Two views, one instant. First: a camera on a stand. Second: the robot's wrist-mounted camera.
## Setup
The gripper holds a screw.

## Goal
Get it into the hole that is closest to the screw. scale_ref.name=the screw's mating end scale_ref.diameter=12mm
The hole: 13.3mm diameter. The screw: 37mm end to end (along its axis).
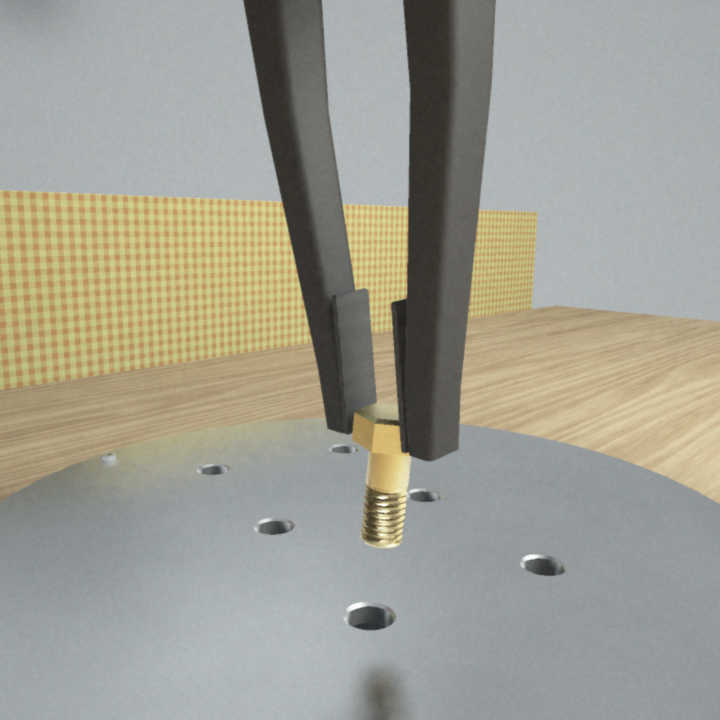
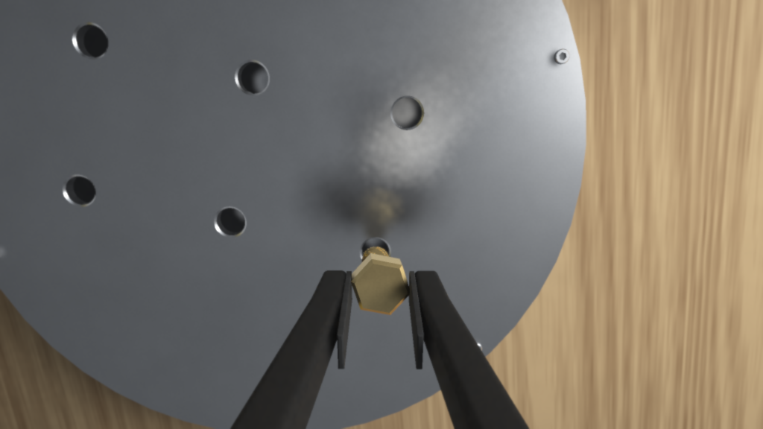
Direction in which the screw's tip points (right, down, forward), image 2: [-0.07, -0.17, 0.98]
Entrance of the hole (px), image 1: (369, 615)
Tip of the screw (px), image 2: (375, 259)
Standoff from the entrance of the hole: 22 mm

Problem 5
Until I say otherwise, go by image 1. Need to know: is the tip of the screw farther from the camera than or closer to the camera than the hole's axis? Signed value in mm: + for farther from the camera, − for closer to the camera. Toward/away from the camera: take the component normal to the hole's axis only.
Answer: 3

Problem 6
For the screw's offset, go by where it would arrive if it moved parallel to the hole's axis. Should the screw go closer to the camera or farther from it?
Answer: Closer
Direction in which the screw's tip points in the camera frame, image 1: [-0.10, 0.98, 0.18]
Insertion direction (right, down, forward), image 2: [-0.01, -0.23, 0.97]
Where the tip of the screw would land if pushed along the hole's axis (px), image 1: (379, 611)
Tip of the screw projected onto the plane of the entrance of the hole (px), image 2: (375, 244)
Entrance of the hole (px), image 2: (375, 252)
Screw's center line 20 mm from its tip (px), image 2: (378, 273)
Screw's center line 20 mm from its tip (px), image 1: (388, 471)
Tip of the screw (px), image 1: (380, 539)
